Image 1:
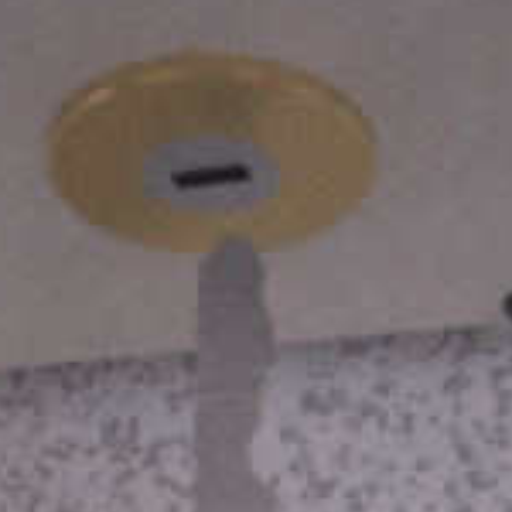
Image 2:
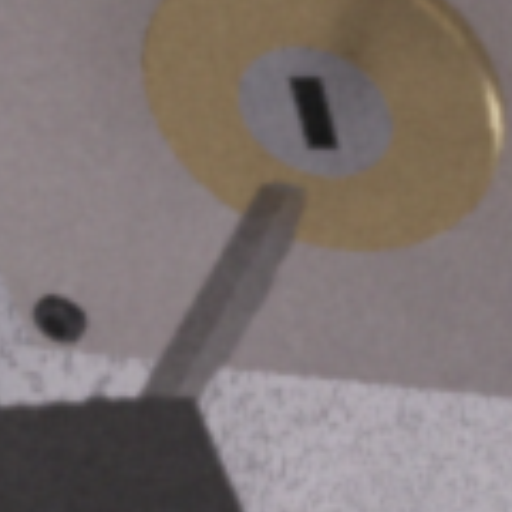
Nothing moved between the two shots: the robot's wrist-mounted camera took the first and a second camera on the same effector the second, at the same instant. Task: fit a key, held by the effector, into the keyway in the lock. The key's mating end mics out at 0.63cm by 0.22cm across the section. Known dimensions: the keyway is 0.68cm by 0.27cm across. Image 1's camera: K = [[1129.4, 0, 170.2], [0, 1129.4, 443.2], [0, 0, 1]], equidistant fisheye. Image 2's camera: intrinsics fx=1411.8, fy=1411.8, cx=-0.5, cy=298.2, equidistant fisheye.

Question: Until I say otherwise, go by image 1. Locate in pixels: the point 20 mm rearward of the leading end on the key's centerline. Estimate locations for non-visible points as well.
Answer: x=235, y=470
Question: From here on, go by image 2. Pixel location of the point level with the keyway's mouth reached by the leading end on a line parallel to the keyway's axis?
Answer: x=318, y=137
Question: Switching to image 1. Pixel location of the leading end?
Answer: x=236, y=241
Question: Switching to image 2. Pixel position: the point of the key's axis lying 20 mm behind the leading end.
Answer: x=180, y=391
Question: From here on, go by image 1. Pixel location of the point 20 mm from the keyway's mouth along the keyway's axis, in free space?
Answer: x=206, y=387
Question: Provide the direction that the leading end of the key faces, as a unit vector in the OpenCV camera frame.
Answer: [0.02, -0.95, 0.30]
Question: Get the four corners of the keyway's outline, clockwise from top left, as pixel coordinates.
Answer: x=169, y=173, x=245, y=162, x=252, y=179, x=178, y=189
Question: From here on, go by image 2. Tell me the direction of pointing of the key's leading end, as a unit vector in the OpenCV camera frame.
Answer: [0.48, -0.68, 0.55]
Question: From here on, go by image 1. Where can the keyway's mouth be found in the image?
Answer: x=211, y=176
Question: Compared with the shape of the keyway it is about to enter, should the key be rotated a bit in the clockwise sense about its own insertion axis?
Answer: No
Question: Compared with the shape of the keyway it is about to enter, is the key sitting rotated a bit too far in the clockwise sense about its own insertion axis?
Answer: Yes
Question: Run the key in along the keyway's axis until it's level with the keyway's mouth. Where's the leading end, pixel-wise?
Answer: x=237, y=174
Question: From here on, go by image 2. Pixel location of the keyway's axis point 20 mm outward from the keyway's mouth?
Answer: x=223, y=294
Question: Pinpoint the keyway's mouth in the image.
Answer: x=314, y=113
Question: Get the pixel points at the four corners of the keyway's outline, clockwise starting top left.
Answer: x=287, y=77, x=321, y=77, x=339, y=149, x=307, y=148
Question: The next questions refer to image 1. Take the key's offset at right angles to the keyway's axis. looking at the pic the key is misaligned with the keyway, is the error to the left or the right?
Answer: to the right
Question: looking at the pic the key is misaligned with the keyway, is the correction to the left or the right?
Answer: to the left
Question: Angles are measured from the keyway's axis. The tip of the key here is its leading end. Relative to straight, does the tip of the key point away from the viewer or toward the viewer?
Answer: toward
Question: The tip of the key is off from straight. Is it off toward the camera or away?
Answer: toward
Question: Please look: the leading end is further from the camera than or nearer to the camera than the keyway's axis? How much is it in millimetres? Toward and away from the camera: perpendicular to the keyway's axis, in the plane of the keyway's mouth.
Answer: nearer, 0.4 mm
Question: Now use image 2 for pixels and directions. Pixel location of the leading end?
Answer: x=290, y=194
